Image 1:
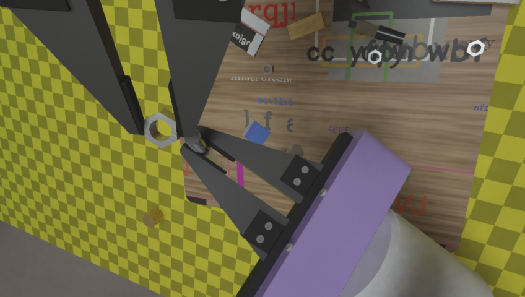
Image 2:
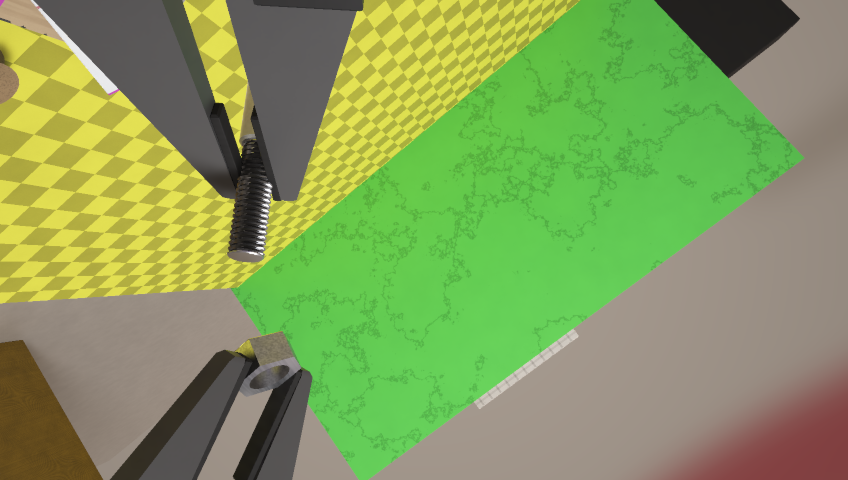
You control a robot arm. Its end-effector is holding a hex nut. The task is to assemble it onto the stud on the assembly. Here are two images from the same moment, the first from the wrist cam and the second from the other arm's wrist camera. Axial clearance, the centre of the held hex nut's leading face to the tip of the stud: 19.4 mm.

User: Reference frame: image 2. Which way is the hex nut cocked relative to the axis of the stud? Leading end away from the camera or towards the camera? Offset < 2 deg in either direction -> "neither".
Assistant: Away
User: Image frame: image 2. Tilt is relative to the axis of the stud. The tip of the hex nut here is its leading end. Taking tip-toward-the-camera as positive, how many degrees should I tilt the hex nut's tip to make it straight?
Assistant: 21.8 degrees
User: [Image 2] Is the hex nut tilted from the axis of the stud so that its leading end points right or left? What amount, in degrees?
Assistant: Left, 24.7 deg
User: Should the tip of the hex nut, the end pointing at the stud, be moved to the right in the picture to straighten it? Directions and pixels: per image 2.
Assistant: Yes
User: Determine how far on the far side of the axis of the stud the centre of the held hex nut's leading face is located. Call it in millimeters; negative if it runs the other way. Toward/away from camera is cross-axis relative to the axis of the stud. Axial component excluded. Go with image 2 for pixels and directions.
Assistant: 4.2
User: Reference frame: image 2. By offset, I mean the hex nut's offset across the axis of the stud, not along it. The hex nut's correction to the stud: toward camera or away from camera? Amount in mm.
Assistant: Toward camera, 4.2 mm.
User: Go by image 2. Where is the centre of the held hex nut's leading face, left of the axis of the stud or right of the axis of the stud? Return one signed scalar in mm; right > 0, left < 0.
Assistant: 5.0
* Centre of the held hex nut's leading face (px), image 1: [166, 125]
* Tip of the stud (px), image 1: [192, 136]
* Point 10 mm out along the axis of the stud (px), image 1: [187, 131]
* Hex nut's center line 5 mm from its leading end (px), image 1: [162, 129]
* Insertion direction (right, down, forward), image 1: [-0.02, 0.20, 0.98]
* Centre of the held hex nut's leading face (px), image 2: [258, 350]
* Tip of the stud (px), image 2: [245, 257]
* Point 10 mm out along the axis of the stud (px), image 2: [239, 302]
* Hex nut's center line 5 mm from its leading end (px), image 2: [266, 369]
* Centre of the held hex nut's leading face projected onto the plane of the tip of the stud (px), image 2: [268, 265]
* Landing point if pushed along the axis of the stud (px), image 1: [177, 136]
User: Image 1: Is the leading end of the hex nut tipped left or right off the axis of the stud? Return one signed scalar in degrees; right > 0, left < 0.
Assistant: 5.3
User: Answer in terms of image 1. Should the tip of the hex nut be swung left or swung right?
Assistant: It should be swung left.
